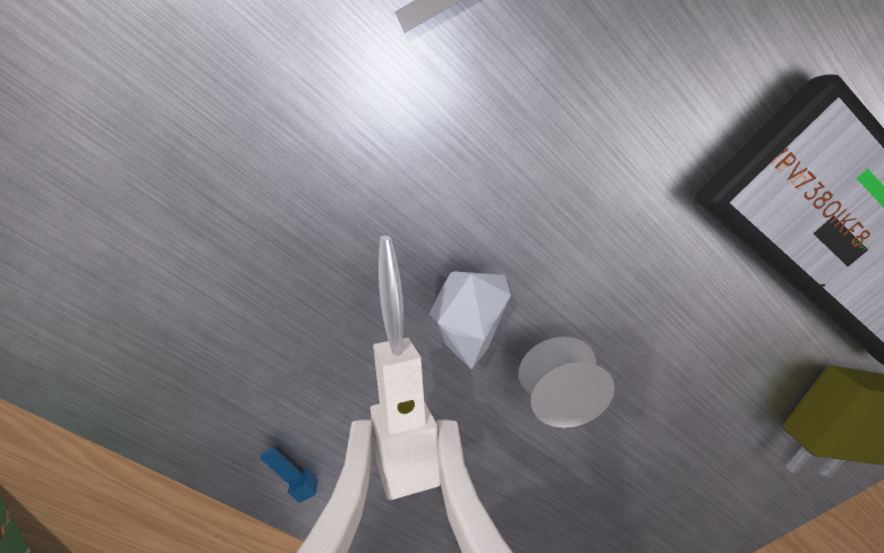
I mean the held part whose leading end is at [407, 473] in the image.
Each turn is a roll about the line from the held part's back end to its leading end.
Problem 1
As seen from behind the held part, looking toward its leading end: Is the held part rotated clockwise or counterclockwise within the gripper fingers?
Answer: counterclockwise
